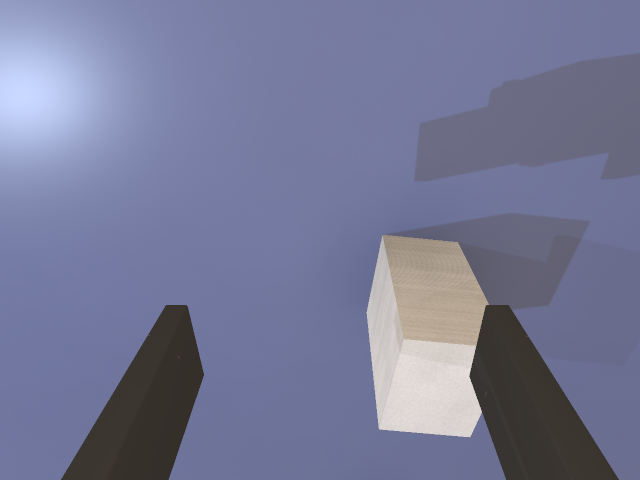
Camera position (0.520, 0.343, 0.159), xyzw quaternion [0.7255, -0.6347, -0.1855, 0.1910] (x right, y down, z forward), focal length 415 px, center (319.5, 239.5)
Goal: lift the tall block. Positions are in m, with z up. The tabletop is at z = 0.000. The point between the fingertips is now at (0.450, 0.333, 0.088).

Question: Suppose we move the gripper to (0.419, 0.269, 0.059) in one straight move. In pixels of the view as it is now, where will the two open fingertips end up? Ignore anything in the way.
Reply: (409, 367) and (605, 368)

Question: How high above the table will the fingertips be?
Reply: 0.059 m

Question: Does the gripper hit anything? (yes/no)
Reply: yes

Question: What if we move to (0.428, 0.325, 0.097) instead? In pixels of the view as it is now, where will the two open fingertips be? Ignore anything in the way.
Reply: (220, 440) and (491, 443)

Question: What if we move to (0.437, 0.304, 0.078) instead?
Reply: (310, 362) and (551, 363)

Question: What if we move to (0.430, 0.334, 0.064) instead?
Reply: (216, 333) and (430, 333)

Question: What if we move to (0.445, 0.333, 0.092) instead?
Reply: (191, 371) and (476, 372)
